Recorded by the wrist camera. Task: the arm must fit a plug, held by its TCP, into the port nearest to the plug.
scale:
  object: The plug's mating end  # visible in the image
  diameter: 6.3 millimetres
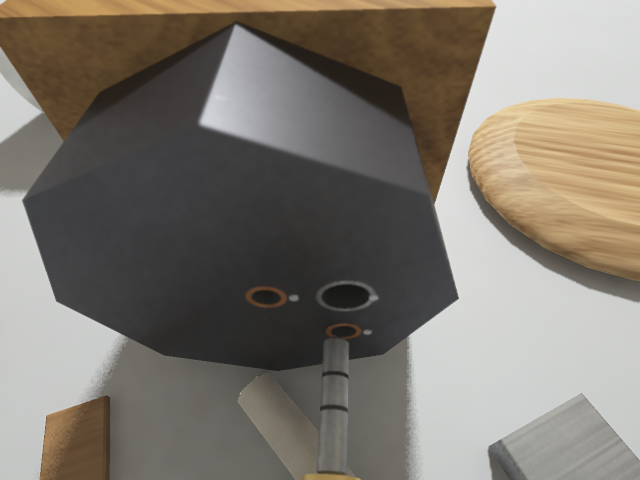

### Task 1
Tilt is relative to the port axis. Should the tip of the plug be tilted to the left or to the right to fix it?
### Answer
The tip should be tilted to the left.
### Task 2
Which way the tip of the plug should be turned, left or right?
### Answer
It should be turned to the left.
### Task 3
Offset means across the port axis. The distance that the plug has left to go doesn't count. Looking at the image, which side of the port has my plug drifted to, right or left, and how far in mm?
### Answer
Left, 2 mm
